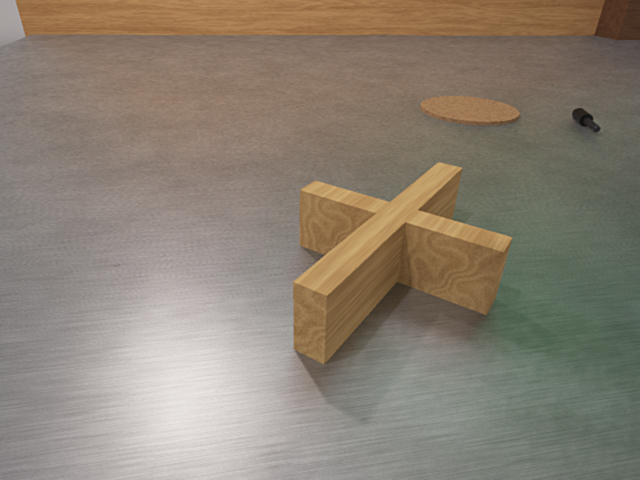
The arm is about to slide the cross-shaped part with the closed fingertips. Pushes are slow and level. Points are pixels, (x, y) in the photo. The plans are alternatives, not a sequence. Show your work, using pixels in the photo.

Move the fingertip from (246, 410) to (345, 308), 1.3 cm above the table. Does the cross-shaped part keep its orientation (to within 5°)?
Center of mass: (393, 241)
Looking along the push, its line passes 0.4 cm right of the center of mass.
That leaves almost no lever to turn it.
Answer: Yes

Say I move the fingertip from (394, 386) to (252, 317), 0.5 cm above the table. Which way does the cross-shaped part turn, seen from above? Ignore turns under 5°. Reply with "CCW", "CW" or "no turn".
Center of mass: (393, 241)
Looking along the push, its line passes 7.3 cm left of the center of mass.
Pushing on the left turns it clockwise.
Answer: CW

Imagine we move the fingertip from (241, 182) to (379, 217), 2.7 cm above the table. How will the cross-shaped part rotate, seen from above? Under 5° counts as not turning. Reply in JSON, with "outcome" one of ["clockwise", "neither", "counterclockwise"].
Center of mass: (393, 241)
Looking along the push, its line passes 0.2 cm left of the center of mass.
That leaves almost no lever to turn it.
Answer: {"outcome": "neither"}

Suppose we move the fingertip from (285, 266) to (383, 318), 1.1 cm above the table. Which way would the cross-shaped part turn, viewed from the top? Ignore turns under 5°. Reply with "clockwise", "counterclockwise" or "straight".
Center of mass: (393, 241)
Looking along the push, its line passes 4.5 cm right of the center of mass.
Pushing on the right turns it counterclockwise.
Answer: counterclockwise

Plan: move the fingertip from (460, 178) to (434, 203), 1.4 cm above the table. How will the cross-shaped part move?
Center of mass: (393, 241)
Looking along the push, its line passes 0.1 cm right of the center of mass.
That leaves almost no lever to turn it.
Answer: It slides along with almost no turn.
